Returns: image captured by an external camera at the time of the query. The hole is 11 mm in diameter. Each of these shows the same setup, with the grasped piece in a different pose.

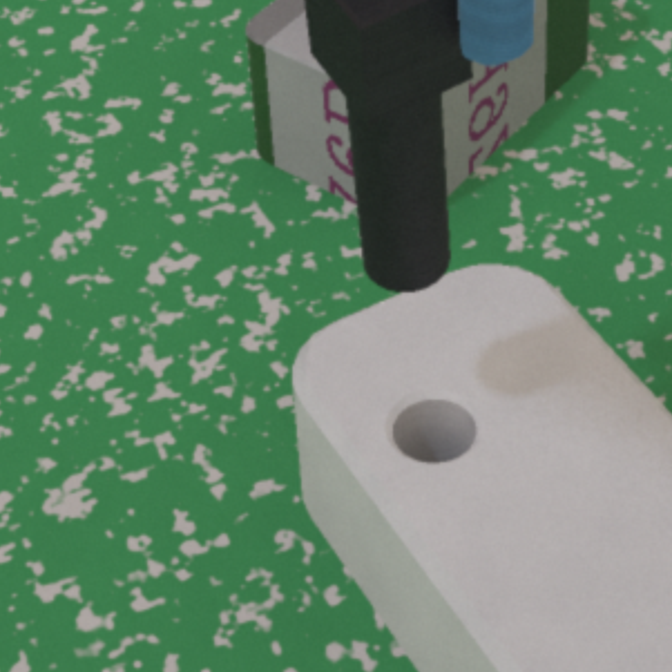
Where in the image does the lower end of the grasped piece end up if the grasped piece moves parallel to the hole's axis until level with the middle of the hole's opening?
(412, 426)

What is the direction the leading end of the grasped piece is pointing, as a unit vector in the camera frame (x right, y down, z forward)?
[0.03, 0.69, 0.72]

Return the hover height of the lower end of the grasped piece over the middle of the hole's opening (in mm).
30.0

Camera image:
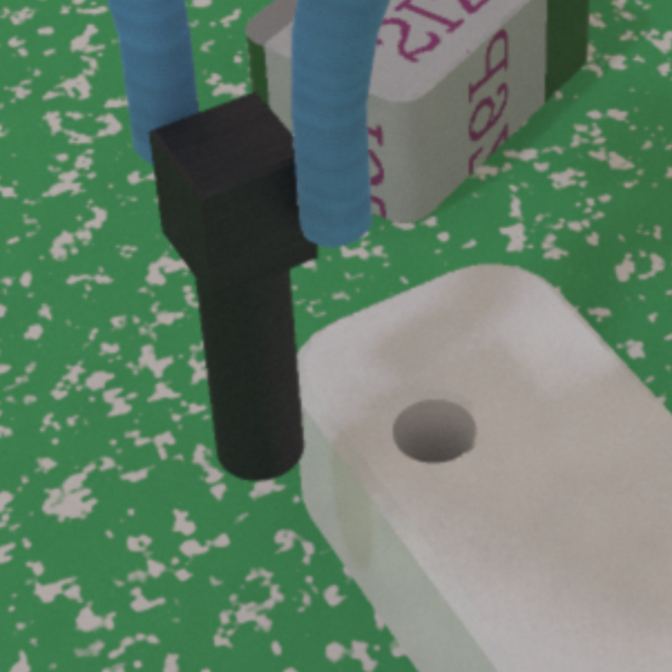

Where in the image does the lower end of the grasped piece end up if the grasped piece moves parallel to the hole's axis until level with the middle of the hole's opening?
(266, 509)

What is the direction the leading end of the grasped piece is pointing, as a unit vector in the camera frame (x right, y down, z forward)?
[0.01, 0.79, 0.62]

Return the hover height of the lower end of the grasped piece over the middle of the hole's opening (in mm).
11.5

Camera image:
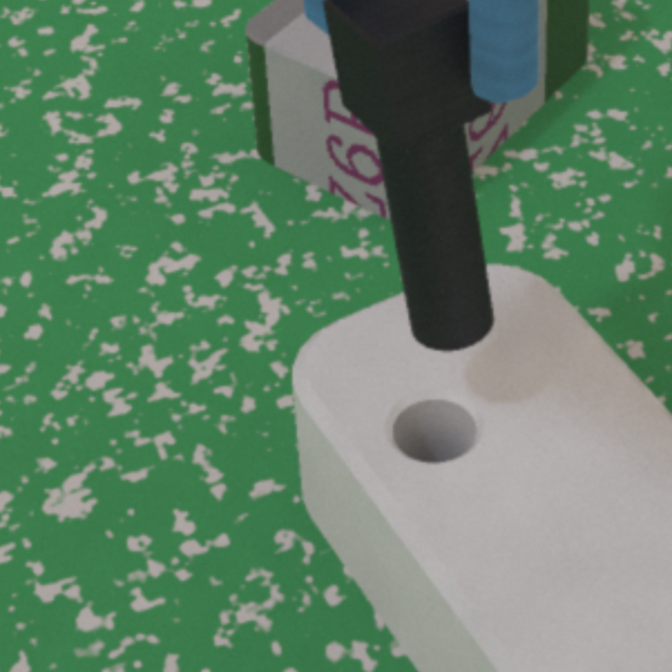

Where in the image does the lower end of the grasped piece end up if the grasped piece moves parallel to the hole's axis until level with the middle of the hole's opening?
(453, 404)

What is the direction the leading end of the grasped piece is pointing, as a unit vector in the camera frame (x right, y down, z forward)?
[0.12, 0.82, 0.56]

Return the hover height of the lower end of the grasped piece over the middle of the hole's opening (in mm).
15.2

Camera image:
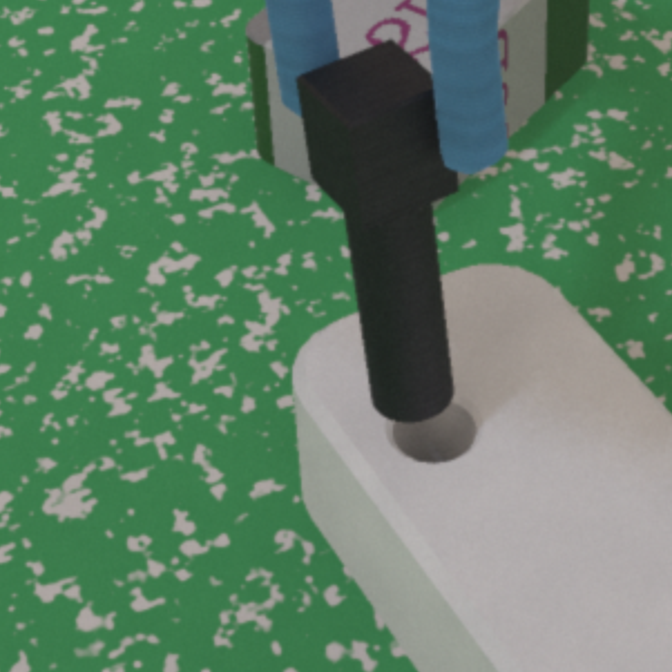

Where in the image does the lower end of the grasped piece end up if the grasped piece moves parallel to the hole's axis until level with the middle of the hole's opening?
(413, 428)

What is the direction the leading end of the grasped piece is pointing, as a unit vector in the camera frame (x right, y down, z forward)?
[0.08, 0.83, 0.55]

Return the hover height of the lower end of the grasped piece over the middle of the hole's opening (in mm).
6.6

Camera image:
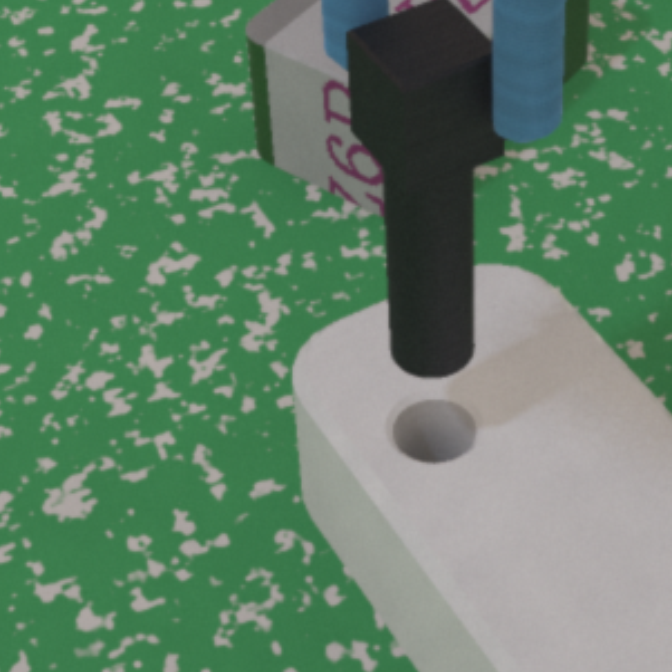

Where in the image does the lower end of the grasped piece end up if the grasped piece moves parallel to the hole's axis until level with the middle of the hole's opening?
(434, 425)

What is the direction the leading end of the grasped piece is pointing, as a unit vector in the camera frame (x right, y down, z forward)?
[0.01, 0.79, 0.62]

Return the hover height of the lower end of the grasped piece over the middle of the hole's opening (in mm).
14.5

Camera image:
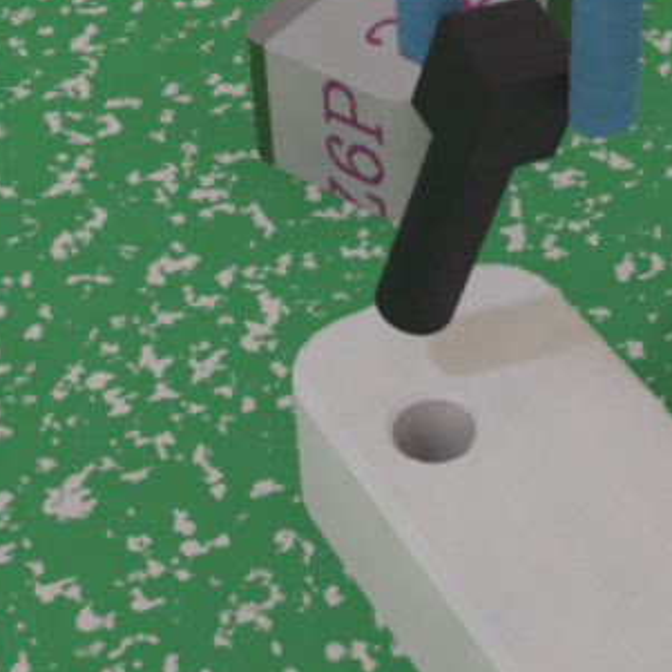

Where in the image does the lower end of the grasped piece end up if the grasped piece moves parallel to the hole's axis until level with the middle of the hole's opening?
(416, 371)

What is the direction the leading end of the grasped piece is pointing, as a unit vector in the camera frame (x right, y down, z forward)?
[-0.26, 0.69, 0.68]

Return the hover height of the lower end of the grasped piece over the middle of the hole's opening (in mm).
12.9

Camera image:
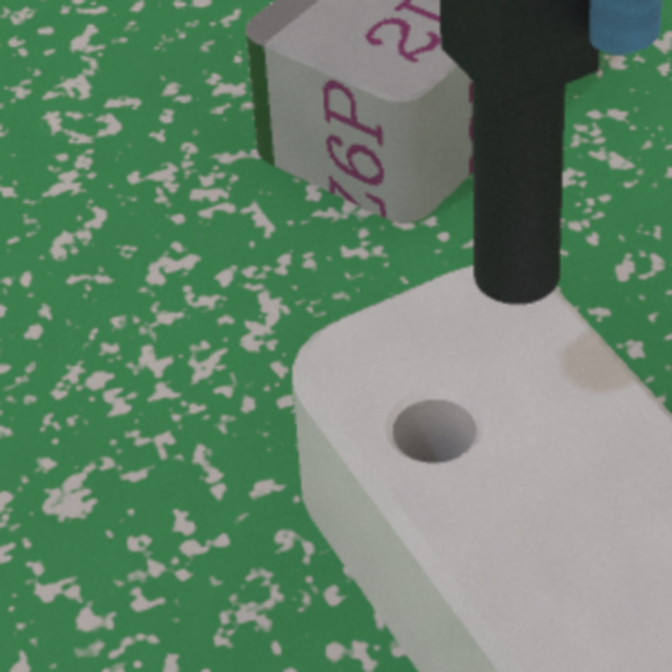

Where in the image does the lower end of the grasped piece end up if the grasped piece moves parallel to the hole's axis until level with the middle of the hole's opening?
(515, 412)

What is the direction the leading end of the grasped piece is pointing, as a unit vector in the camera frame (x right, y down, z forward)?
[0.01, 0.79, 0.62]

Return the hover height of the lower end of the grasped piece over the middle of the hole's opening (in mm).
24.9

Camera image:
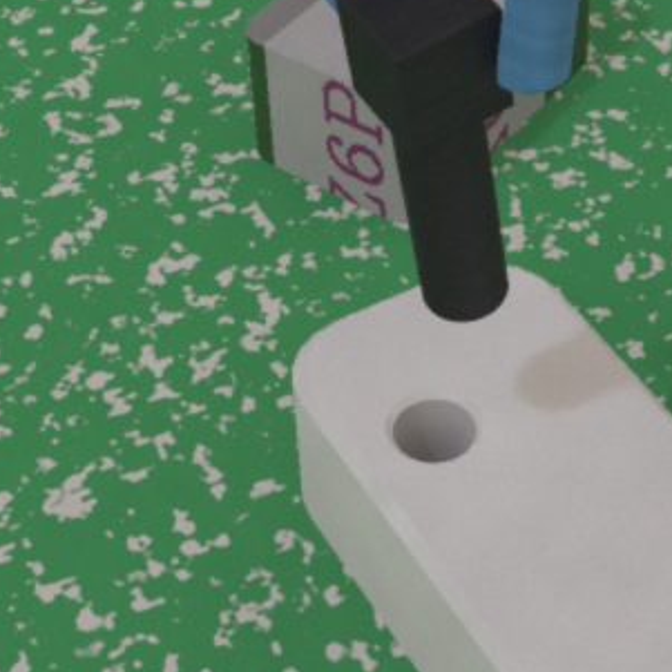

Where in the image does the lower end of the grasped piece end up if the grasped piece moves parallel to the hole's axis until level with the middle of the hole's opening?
(466, 432)

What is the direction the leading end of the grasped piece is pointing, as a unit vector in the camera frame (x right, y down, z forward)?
[0.11, 0.70, 0.71]

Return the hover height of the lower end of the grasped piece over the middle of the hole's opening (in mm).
26.1
